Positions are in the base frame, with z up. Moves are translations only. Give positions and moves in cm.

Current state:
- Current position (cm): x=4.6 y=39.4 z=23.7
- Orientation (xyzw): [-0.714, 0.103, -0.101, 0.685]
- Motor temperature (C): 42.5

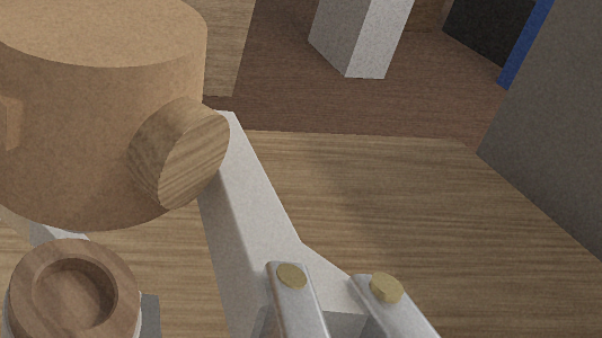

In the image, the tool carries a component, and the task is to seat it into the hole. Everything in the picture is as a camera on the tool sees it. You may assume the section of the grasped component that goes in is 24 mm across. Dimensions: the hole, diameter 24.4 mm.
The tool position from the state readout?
x=4.6 y=39.4 z=23.7
